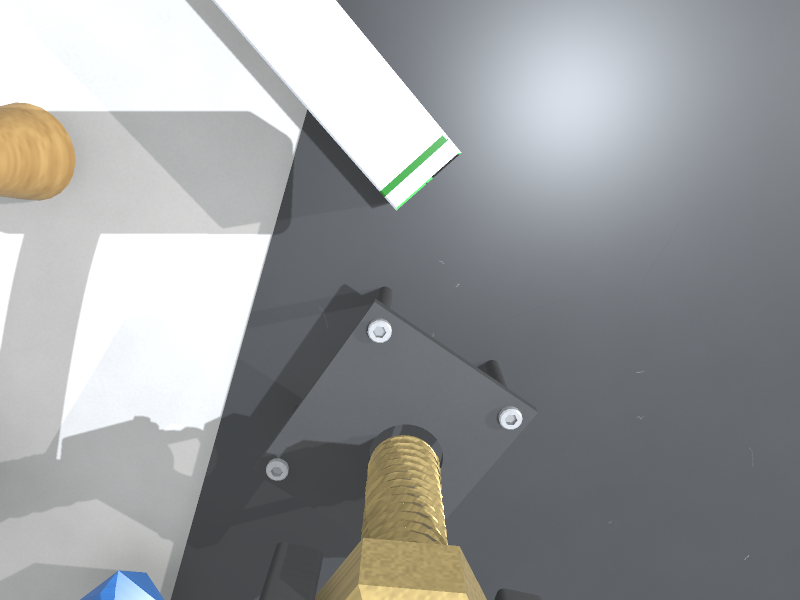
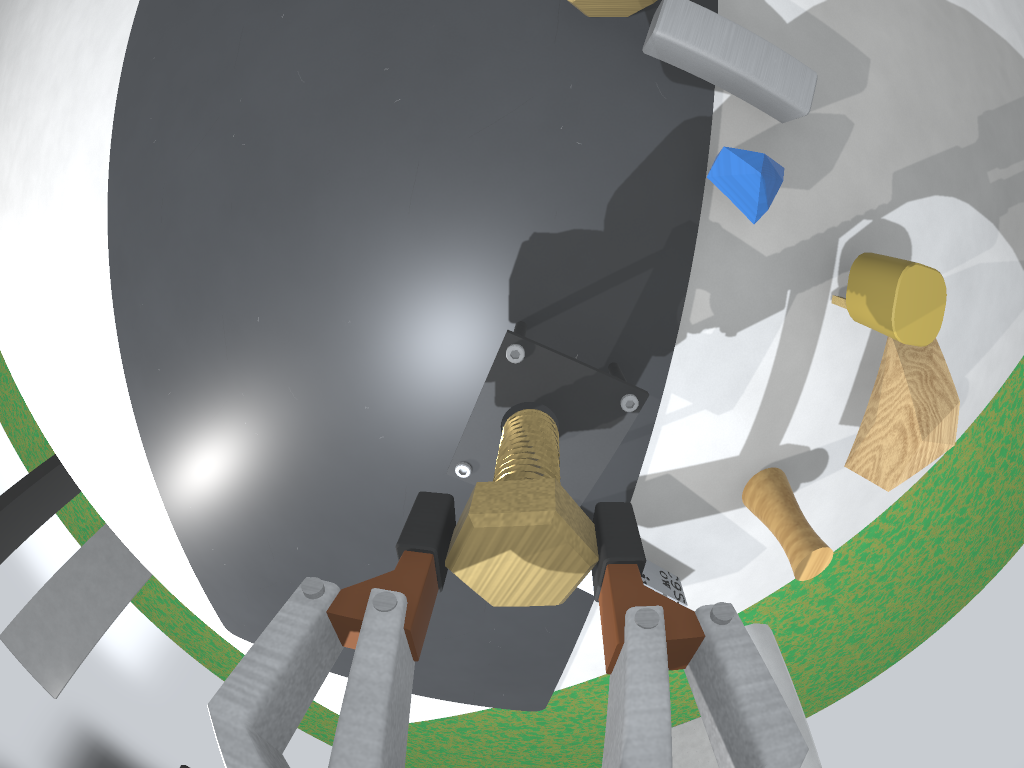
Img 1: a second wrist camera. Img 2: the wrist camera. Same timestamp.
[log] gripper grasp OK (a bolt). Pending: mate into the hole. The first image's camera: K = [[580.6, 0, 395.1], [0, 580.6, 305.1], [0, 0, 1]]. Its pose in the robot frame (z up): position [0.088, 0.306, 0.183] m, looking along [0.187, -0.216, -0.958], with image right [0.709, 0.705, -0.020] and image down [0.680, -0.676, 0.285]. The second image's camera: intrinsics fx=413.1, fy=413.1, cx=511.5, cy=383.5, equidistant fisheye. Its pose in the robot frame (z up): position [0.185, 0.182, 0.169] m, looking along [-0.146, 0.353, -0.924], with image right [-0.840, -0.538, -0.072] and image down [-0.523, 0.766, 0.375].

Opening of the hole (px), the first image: [405, 457]
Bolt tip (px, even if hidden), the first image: [404, 465]
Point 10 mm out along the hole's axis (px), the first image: [405, 478]
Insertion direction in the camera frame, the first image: [0.02, -0.28, 0.96]
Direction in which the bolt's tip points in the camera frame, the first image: [0.02, -0.29, 0.96]
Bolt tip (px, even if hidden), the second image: [530, 432]
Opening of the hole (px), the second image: [529, 428]
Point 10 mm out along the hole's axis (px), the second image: [528, 442]
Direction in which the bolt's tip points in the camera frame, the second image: [0.08, -0.37, 0.92]
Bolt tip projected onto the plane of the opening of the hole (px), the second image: [531, 427]
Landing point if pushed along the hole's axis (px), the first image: [404, 458]
